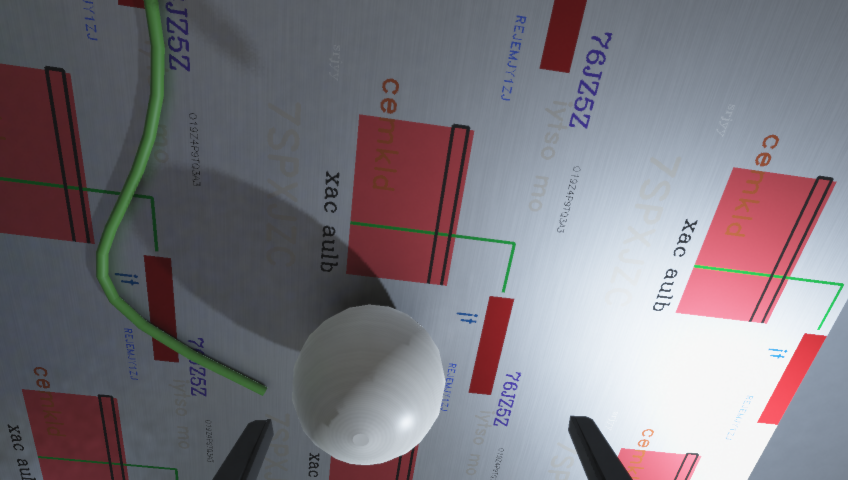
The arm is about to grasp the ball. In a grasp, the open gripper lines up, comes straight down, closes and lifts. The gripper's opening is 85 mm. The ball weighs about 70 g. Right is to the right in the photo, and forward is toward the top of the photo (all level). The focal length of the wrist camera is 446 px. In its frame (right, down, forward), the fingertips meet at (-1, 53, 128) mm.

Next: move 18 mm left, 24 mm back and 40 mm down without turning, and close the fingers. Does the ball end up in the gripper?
Yes

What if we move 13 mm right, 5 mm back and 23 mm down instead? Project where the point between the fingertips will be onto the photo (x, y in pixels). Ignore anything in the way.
(460, 385)

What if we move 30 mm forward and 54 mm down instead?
(420, 253)

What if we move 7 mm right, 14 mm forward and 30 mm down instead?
(442, 326)
